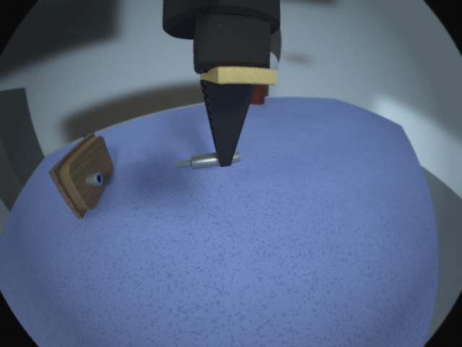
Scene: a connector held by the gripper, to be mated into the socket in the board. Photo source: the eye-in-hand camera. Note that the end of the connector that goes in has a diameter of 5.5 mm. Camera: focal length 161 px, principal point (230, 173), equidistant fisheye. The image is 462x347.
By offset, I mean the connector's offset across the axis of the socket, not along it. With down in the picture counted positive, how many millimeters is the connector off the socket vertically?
-1 mm

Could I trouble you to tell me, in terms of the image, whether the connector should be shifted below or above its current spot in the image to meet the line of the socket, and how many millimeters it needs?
Below, 1 mm

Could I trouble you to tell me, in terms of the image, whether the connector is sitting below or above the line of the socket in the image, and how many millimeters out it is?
Above, 1 mm

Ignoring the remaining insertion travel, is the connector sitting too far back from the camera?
No.

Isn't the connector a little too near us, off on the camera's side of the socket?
Yes

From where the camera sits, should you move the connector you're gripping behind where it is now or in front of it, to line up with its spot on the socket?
Behind
